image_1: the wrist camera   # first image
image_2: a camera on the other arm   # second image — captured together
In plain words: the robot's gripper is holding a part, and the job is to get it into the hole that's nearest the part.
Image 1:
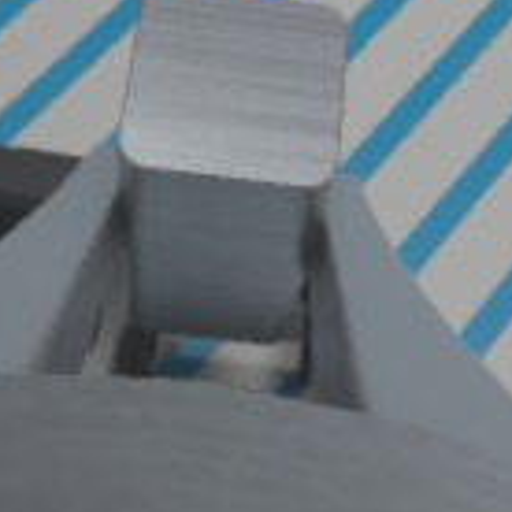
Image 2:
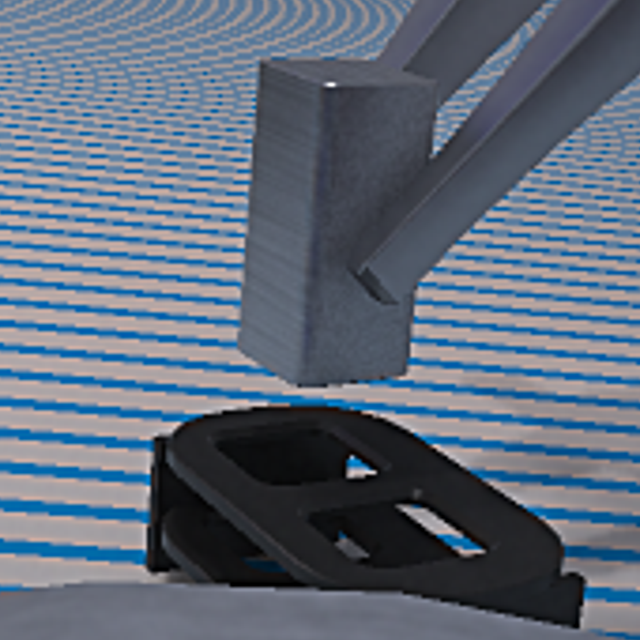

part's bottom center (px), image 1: (214, 262)
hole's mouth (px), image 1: (235, 309)
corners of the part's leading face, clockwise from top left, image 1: (144, 179), (302, 199), (287, 349), (121, 328)
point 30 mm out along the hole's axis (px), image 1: (249, 230)
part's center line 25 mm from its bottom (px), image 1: (224, 185)
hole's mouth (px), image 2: (298, 451)
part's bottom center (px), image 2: (321, 361)
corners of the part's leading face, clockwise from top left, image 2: (229, 346), (342, 334), (415, 376), (299, 391)
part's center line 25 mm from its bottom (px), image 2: (335, 221)
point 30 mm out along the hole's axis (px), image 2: (313, 290)
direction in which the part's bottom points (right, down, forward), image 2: [-0.12, 0.94, 0.32]
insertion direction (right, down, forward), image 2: [-0.12, 0.94, 0.32]
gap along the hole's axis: 18 mm
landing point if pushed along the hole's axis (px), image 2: (312, 459)
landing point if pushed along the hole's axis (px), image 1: (208, 307)
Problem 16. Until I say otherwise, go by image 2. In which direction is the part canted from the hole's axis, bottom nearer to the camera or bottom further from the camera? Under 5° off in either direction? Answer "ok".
ok
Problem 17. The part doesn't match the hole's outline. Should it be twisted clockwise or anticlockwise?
clockwise
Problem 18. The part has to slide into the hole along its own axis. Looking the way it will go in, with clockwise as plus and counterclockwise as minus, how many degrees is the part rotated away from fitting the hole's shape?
-2.6°
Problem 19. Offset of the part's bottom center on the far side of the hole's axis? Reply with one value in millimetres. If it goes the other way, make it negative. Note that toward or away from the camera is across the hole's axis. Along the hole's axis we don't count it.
-3
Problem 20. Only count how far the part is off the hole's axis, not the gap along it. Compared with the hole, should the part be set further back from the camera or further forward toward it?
Further back
